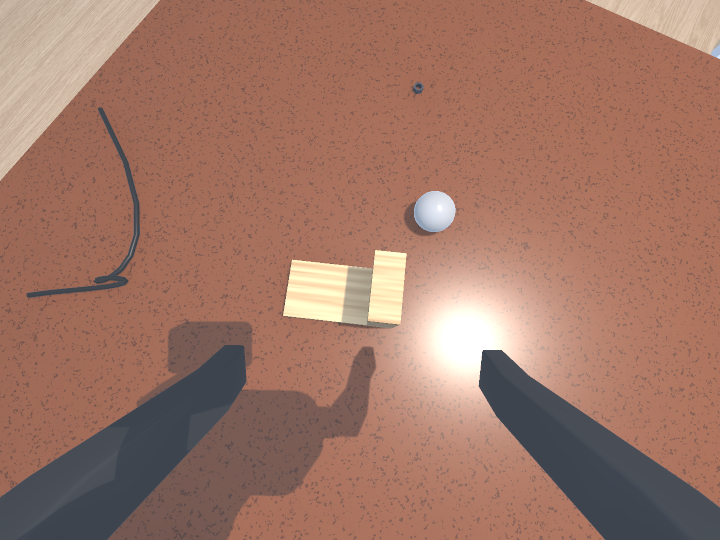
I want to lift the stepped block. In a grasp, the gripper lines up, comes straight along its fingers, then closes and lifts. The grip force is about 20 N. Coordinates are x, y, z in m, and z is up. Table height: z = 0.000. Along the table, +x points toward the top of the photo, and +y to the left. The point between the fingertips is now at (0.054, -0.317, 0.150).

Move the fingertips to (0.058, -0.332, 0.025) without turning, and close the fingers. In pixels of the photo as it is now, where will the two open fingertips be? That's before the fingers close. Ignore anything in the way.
(315, 348) and (445, 350)

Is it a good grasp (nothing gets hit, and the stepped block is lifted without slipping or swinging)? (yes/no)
no
